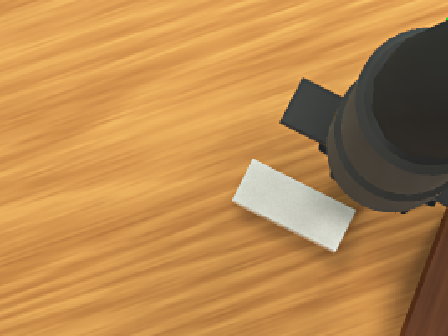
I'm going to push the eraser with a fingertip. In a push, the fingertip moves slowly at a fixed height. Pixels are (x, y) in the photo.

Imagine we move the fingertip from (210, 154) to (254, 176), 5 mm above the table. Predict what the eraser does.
It slides along with almost no turn.
